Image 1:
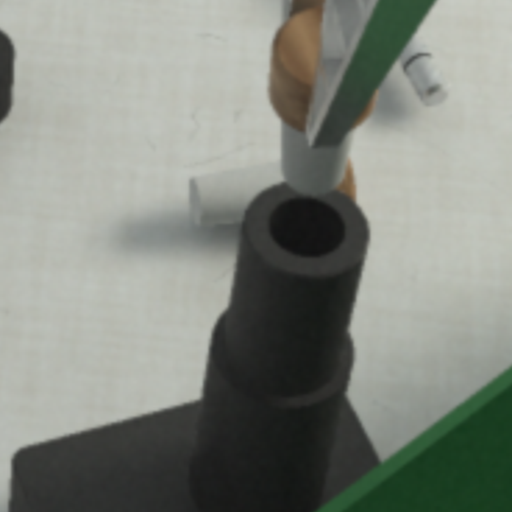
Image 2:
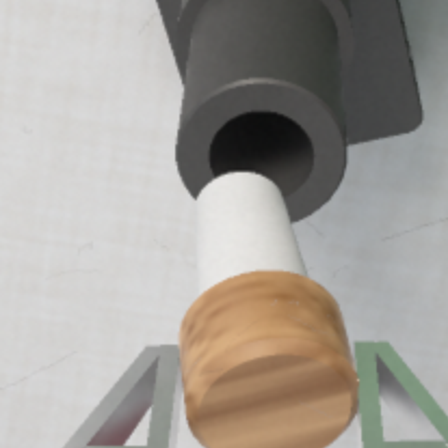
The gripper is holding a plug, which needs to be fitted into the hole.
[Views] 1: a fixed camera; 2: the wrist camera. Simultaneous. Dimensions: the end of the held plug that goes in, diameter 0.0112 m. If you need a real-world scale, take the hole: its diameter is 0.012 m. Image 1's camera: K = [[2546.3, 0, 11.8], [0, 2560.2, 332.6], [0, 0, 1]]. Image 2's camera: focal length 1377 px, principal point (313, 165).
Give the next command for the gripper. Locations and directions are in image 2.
Swing the plug's back end 8 deg to the left and 5 deg toward the viewer, pivoting on its tip. Move the plug 2.2 mm to the right. Then slide it straight in.
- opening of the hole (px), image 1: (306, 227)
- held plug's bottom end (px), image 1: (313, 168)
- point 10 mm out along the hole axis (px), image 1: (315, 184)
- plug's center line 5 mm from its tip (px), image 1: (315, 149)
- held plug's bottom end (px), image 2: (239, 208)
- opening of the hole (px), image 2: (261, 157)
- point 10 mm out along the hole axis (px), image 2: (260, 202)
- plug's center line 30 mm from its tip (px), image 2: (274, 406)
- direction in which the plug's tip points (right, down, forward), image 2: [-0.15, -0.56, 0.81]
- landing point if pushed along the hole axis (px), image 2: (242, 158)
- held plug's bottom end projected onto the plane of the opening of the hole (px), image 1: (303, 216)
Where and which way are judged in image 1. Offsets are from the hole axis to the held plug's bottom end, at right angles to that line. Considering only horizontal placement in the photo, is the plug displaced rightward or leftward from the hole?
It's displaced leftward.
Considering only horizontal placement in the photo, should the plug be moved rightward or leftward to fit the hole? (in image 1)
It should be moved rightward.
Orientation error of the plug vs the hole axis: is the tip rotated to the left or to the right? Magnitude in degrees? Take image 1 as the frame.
right, 2 deg
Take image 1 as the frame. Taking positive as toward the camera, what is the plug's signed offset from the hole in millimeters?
-2.1 mm
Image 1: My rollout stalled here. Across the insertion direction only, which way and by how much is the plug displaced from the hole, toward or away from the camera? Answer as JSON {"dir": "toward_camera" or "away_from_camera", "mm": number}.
{"dir": "away_from_camera", "mm": 2.1}
